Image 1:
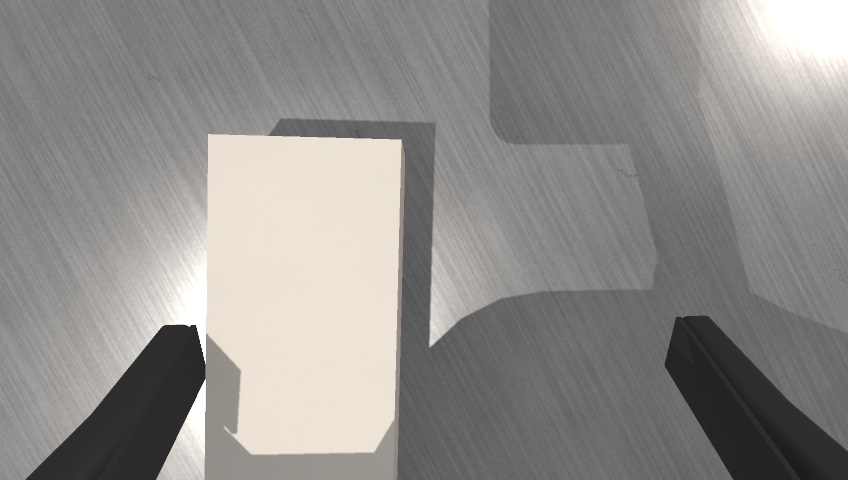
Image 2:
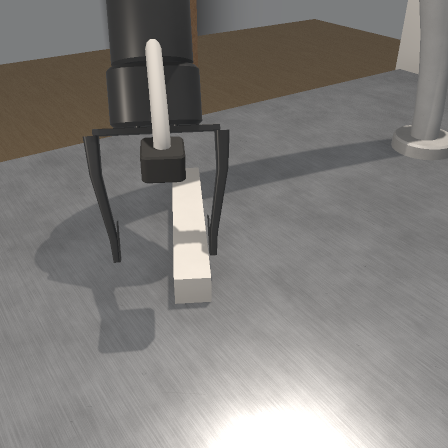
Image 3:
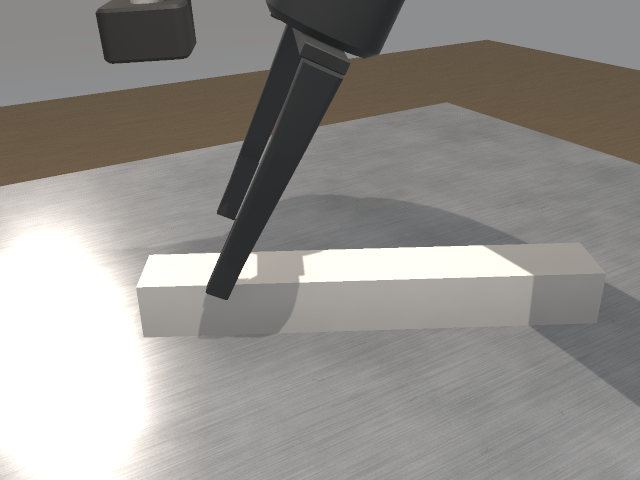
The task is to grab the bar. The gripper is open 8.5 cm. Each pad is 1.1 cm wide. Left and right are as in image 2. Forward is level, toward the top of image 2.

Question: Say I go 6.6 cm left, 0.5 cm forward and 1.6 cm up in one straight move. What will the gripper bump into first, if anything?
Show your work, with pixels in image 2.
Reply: Path of the gripper's tip: (165, 257) to (96, 241)
Height above the table: 2.7 cm to 4.2 cm
After 0.1 cm, a finger hits the bar at (207, 248).
Answer: The bar
